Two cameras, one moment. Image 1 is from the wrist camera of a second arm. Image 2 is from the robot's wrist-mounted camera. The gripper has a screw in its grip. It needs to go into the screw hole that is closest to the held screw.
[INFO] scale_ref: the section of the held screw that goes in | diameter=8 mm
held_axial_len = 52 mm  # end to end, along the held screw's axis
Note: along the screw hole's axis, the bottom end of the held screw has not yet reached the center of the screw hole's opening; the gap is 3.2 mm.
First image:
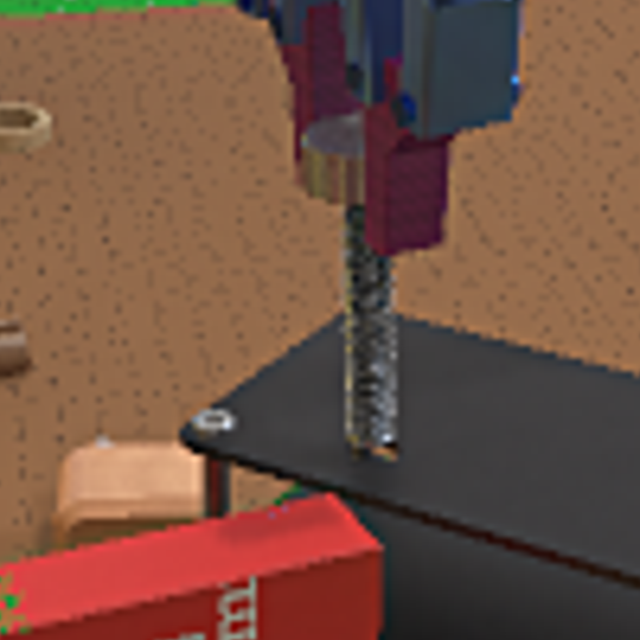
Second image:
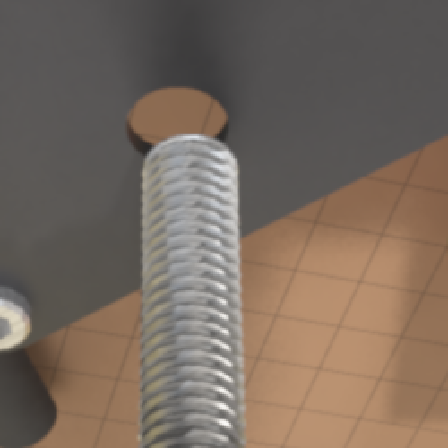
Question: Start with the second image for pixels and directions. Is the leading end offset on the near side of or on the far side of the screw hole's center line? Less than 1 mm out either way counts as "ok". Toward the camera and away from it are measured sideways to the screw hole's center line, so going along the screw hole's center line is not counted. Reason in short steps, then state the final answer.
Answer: The second image: leading end at (190,166), screw hole at (177,127)
The first image: leading end at (370,436), screw hole at (375,448)
Let g be the gap along the axis, d the offset away from the second image's camera, and s the offset to the right in the second image
s ≈ 1.1 mm
In the second image it looks 3.2 mm out along the axis: 0.65 g + 0.76 d = 3.2
In the first image it looks 2.0 mm out along the axis: 0.88 g - 0.21 d - 0.43 s = 2.0
Solving: g = 3.2 mm, d = 1.5 mm
Answer: Far side

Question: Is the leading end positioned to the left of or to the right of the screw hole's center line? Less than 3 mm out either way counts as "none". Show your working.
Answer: Leading end at (190,166), screw hole at (177,127)
Gap along the axis ≈ 3.2 mm
Pushed straight in, it lands at (190,140)
Its miss has a component of 12.7 px right
Scale that way ≈ 11.96 px/mm
Offset = 12.7 / 11.96 = 1.1 mm
Answer: none

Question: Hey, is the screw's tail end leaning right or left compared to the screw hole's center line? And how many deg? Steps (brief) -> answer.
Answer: Leading end at (190,166)
20 mm back along its center line: (191,350)
If it were straight, that would be at (192,345)
The difference has a component of 1.0 px left
At about 13.23 px/mm, that's 1.0 / 13.23 = 0.1 mm
Its tail end leans asin(0.1 / 20) = 0° that way
Answer: 0°

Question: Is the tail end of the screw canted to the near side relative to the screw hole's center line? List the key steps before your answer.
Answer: If it were straight, the screw would be seen about 42° from end-on
It's seen about 44° from end-on
Its tail end leans 44 - 42 = 2° to the far side, so its leading end points to the near side
Answer: No

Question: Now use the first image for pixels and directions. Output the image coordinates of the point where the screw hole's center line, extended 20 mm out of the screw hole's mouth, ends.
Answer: (377,339)

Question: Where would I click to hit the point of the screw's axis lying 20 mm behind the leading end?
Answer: (368,326)

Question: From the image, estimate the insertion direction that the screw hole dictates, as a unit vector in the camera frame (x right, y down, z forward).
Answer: [0.03, 0.84, 0.53]

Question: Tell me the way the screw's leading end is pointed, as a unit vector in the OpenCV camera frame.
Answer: [0.06, 0.84, 0.54]

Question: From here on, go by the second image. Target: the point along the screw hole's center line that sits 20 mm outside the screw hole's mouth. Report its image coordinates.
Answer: (178,301)

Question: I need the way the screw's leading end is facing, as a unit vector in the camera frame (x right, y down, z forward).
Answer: [0.00, -0.78, 0.63]

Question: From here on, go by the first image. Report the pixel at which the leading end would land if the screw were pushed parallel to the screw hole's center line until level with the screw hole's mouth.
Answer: (369,453)
